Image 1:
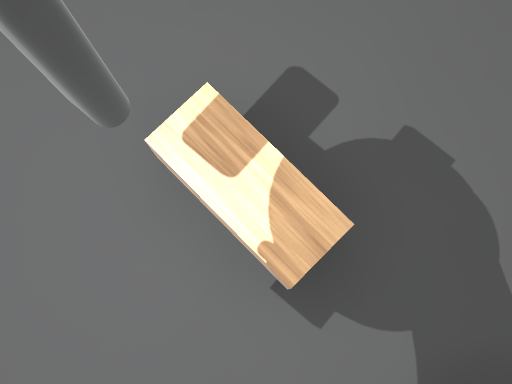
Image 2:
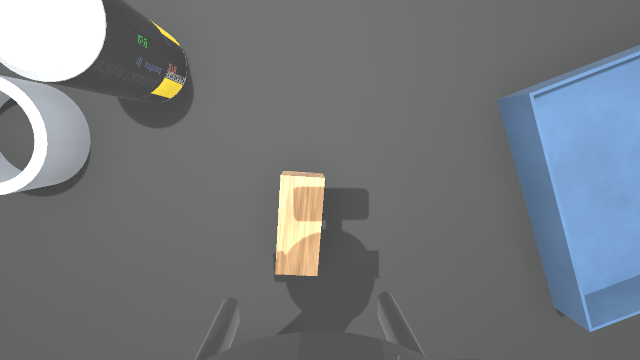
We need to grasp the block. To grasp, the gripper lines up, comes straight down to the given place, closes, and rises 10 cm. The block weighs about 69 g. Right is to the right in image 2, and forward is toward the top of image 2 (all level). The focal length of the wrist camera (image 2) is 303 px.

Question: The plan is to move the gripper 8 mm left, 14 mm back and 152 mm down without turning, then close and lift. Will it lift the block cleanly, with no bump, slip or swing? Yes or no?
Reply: Yes

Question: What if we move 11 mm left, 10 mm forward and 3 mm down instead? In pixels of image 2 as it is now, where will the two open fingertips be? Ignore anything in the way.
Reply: [215, 287] and [351, 282]

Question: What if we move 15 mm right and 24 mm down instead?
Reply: [279, 283] and [395, 279]

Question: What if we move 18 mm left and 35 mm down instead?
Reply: [218, 275] and [329, 271]
